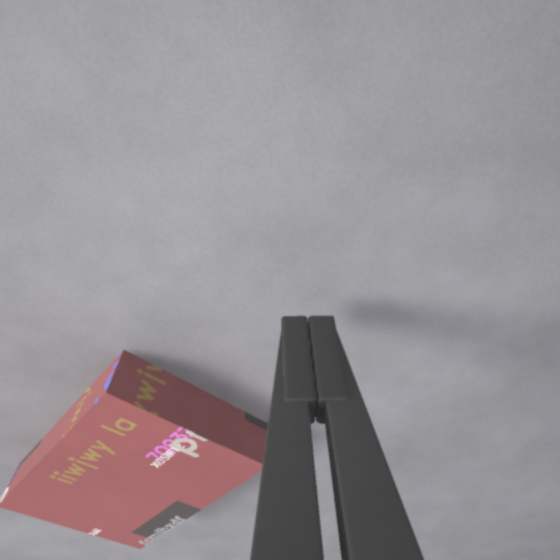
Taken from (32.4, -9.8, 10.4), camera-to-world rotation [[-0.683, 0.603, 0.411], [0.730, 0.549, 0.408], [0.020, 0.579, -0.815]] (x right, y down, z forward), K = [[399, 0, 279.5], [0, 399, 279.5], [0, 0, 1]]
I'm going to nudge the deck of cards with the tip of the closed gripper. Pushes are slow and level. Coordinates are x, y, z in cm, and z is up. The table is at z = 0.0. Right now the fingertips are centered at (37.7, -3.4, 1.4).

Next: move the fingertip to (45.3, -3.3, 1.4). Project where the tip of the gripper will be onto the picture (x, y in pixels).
(169, 439)

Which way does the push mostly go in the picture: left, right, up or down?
left

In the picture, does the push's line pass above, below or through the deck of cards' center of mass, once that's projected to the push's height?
Through it

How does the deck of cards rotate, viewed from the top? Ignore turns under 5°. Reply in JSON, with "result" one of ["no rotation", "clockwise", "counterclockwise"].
{"result": "no rotation"}
